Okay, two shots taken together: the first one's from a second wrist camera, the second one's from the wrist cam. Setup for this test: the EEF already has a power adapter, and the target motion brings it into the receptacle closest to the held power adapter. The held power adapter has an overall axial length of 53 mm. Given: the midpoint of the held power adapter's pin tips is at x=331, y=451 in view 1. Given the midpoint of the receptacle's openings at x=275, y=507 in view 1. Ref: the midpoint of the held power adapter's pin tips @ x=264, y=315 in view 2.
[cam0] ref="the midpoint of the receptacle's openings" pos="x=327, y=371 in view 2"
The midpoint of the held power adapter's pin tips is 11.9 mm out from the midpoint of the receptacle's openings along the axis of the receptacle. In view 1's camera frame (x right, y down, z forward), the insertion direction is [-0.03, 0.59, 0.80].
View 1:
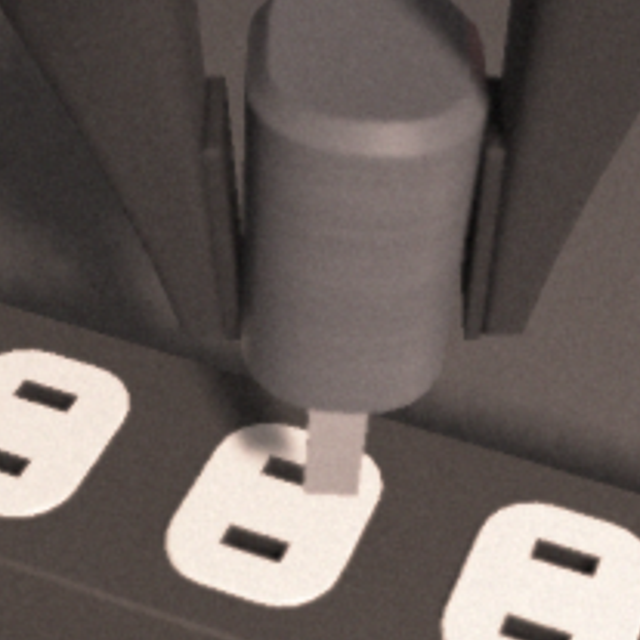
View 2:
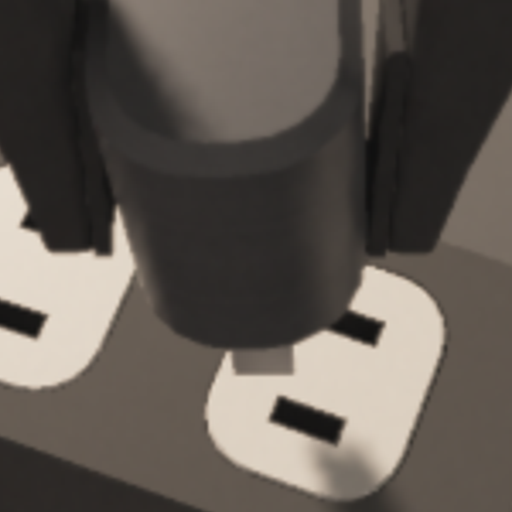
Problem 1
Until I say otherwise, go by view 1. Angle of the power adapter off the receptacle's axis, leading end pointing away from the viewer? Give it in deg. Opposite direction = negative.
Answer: 1

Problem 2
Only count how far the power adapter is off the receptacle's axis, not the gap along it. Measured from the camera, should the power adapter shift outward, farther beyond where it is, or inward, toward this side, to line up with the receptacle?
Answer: Outward

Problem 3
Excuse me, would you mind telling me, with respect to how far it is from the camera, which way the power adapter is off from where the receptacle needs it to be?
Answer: Too near the camera

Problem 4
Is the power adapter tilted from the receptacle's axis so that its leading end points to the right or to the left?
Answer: left

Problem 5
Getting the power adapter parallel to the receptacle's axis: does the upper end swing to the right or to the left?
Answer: left

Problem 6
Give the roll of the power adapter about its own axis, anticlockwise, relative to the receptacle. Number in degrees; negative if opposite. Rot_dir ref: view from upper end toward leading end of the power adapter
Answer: 21

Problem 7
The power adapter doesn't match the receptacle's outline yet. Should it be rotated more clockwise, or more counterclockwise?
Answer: It should be rotated more clockwise.

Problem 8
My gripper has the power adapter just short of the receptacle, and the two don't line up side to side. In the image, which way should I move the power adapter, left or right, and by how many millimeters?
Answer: Left, 7 mm

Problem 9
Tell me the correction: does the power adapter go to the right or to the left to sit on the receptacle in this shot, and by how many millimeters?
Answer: To the left, 7 millimeters
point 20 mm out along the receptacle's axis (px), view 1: x=271, y=392
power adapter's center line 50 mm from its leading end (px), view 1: x=366, y=70
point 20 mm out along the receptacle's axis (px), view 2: x=332, y=294
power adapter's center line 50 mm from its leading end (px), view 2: x=225, y=36
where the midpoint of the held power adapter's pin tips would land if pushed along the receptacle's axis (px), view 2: x=265, y=359
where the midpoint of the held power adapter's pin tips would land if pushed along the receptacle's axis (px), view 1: x=329, y=517
